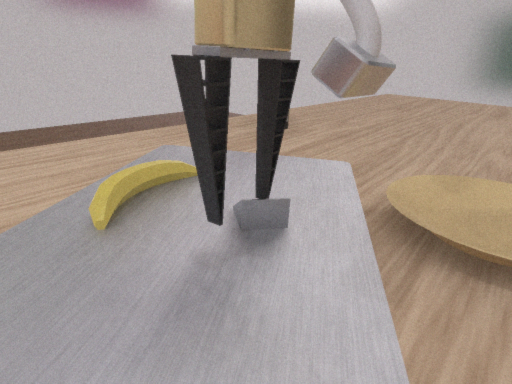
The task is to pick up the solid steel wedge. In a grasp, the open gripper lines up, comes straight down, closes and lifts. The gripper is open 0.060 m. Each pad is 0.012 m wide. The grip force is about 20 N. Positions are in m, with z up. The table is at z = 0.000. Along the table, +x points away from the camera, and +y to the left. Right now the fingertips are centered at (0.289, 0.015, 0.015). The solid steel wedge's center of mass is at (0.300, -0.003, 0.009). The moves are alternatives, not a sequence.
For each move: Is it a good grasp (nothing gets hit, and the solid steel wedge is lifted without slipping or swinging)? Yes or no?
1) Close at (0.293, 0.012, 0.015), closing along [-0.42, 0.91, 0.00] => No
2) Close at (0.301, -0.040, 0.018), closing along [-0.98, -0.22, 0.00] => No
